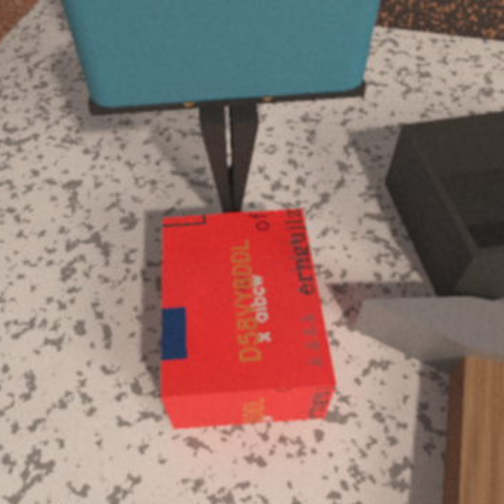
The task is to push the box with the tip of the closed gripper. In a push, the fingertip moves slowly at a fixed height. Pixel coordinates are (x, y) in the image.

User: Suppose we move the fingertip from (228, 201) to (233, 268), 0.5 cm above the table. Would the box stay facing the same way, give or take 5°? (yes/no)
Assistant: yes
